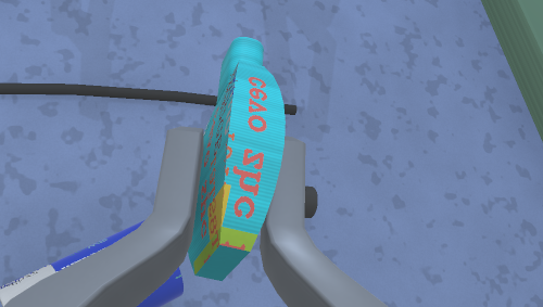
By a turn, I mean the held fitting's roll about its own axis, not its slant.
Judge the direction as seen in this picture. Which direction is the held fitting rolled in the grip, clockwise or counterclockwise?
Clockwise
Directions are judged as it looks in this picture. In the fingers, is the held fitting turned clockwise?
Yes
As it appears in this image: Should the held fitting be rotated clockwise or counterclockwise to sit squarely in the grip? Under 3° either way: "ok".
Counterclockwise
